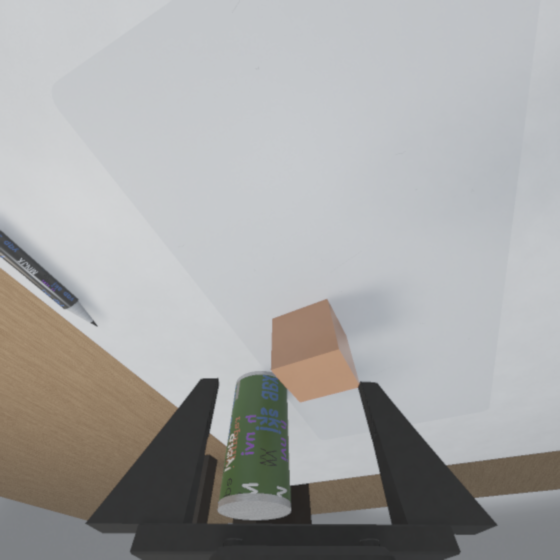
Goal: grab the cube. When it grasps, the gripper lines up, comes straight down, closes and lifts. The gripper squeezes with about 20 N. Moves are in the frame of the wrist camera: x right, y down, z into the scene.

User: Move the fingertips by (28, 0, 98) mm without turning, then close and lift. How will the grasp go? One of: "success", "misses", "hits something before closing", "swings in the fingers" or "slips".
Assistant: slips
